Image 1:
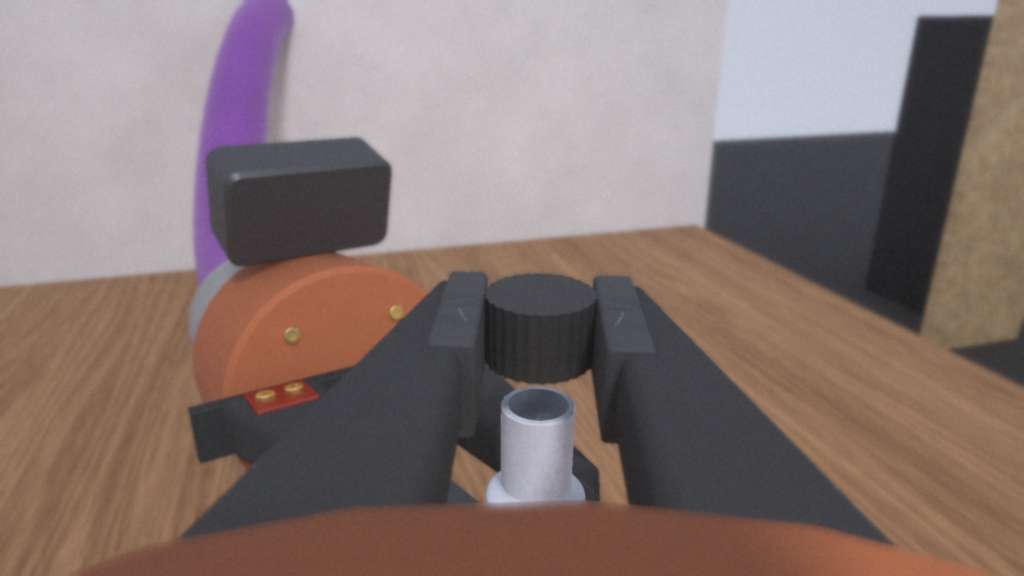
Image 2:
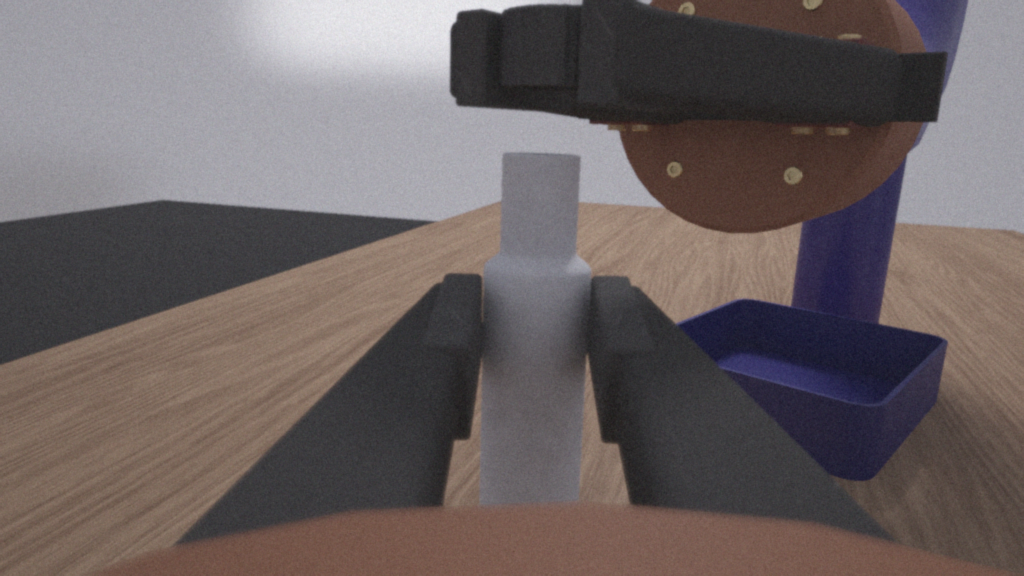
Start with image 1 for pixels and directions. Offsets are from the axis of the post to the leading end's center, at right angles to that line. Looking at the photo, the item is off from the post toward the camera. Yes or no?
Yes
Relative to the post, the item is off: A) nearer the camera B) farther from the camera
A
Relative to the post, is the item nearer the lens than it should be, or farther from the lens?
Nearer
